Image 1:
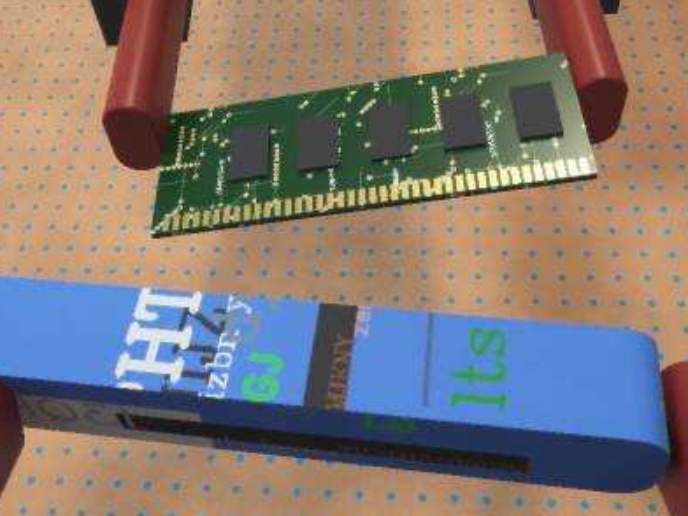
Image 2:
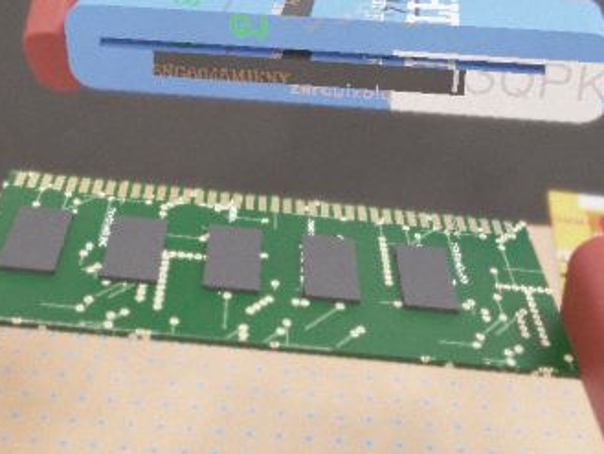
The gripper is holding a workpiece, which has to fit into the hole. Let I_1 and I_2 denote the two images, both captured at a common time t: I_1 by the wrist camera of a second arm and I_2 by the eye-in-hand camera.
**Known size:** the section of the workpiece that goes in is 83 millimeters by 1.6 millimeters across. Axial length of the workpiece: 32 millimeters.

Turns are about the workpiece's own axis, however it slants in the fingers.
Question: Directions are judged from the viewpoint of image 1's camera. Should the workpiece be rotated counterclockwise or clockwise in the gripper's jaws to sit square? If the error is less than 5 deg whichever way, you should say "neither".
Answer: clockwise

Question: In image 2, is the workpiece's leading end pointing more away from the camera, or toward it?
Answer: away

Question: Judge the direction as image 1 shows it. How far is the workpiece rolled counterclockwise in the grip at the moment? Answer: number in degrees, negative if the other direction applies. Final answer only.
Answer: 8

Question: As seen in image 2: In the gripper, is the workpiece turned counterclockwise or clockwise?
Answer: clockwise

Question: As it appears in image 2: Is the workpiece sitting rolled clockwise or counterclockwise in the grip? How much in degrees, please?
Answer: clockwise, 8 deg
